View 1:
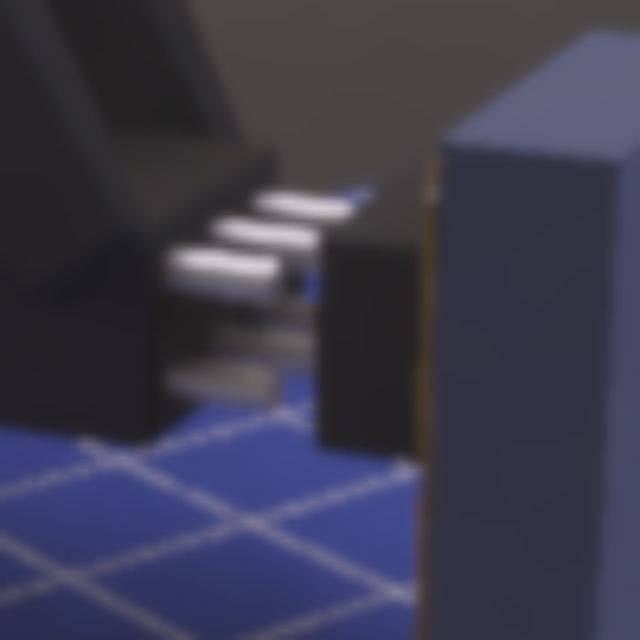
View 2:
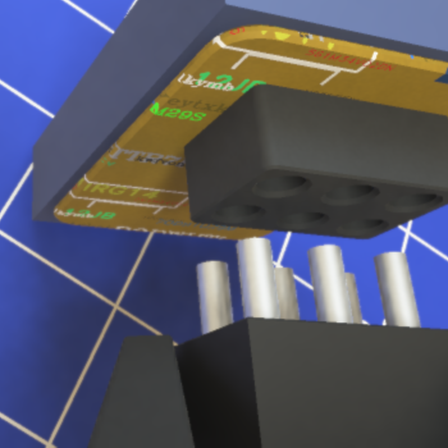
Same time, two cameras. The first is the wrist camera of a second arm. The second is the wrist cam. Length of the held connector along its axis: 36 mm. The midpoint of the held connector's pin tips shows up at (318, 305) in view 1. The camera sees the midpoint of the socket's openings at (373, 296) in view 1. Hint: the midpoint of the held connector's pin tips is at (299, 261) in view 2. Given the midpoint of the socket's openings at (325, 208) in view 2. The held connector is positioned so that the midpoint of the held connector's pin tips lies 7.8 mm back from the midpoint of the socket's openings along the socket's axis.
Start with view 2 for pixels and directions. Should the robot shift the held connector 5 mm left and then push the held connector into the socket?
Not yet. That move goes the wrong way. Shift the held connector 5 mm right. Then slide it straight in.
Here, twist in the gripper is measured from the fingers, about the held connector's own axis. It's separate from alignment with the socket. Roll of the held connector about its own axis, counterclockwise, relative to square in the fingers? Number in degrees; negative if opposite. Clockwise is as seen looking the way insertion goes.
-23
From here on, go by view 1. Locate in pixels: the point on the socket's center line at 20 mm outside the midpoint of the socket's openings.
(202, 275)
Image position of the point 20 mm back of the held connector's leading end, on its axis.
(152, 284)
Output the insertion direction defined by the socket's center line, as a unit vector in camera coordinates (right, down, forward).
[0.93, 0.13, -0.35]
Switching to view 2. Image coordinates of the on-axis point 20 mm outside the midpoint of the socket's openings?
(347, 339)
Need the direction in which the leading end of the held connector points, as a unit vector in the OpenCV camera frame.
[-0.02, -0.90, 0.43]
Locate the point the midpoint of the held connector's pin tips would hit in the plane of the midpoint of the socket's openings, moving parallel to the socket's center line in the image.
(292, 213)
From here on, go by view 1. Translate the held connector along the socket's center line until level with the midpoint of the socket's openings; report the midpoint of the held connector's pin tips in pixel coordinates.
(384, 314)
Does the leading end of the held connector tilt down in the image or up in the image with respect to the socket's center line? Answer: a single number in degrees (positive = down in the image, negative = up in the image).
0
